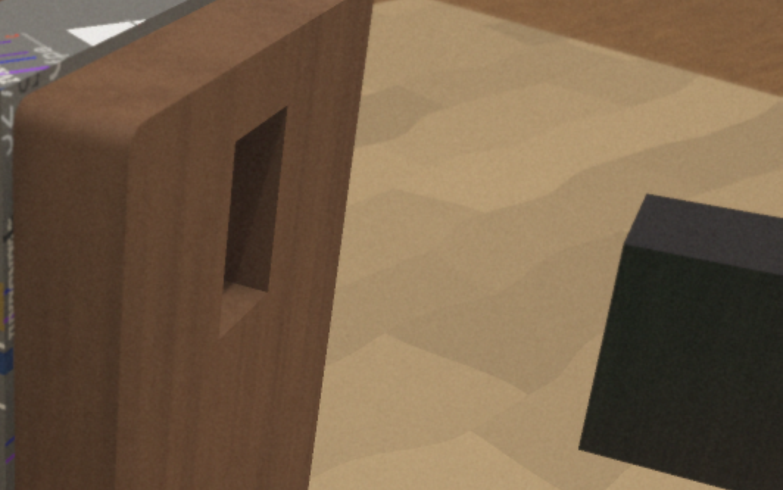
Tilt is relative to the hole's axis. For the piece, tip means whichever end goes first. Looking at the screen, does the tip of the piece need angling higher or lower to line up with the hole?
Higher

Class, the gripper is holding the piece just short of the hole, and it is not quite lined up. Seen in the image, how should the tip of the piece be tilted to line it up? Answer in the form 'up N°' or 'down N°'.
up 2°

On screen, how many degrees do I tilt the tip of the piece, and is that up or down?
2°, up

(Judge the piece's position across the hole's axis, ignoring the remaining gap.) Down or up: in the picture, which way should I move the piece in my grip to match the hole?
up

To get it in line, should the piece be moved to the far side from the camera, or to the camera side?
To the camera side, 5.4 mm.

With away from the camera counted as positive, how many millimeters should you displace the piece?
-5.4 mm
